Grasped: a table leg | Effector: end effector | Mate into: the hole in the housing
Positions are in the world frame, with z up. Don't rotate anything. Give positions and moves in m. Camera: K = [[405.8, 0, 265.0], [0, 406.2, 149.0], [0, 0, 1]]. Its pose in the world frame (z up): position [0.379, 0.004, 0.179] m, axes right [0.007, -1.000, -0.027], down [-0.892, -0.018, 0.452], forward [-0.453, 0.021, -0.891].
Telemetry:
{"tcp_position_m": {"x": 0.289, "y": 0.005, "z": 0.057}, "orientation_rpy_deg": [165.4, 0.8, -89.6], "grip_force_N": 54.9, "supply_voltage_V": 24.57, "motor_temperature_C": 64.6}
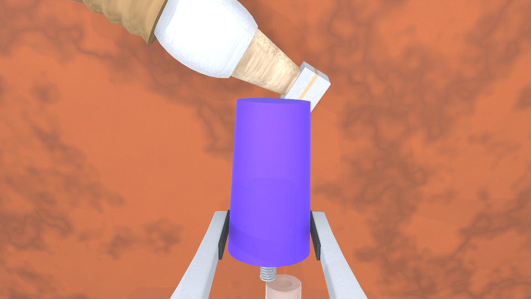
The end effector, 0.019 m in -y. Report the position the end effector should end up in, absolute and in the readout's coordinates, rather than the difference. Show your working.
Now at {"x": 0.289, "y": 0.005, "z": 0.057}
Move by {"x": 0.000, "y": -0.019, "z": 0.000}
x: 0.289 + 0.000 = 0.289
y: 0.005 - 0.019 = -0.014
z: 0.057 + 0.000 = 0.057
Final answer: {"x": 0.289, "y": -0.014, "z": 0.057}
